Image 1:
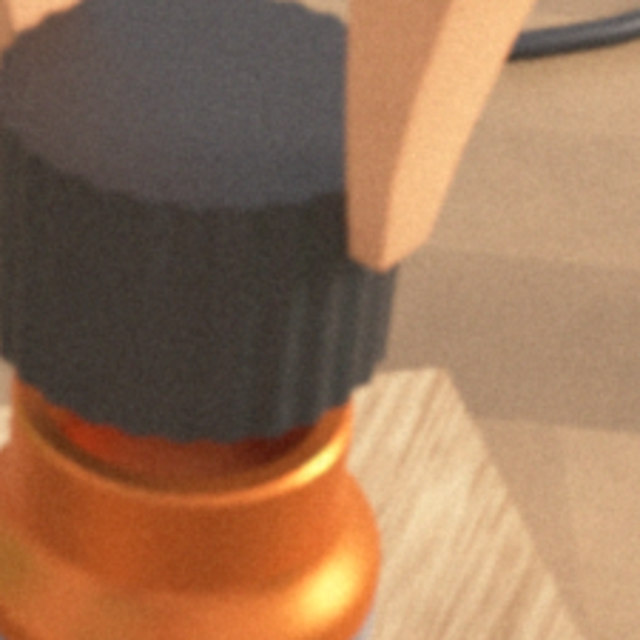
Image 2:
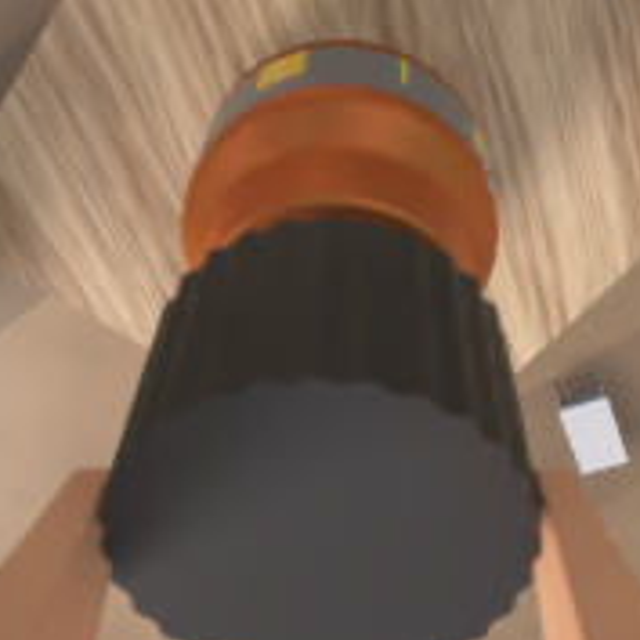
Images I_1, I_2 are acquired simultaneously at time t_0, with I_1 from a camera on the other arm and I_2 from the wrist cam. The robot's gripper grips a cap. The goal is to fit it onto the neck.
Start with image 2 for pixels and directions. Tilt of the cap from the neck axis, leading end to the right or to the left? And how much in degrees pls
0°

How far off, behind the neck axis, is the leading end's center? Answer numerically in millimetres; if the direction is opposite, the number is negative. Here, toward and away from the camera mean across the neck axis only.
-1
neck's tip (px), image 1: (182, 387)
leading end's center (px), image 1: (186, 315)
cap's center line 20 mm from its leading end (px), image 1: (197, 170)
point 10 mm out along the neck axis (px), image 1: (187, 319)
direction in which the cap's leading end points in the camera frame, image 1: [-0.02, 0.82, 0.57]
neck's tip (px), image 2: (335, 324)
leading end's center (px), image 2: (331, 368)
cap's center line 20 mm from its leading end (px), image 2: (325, 477)
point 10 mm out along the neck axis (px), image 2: (332, 367)
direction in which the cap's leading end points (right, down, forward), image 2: [0.00, -0.55, 0.83]
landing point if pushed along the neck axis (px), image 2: (334, 321)
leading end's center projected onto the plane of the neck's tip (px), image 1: (180, 390)
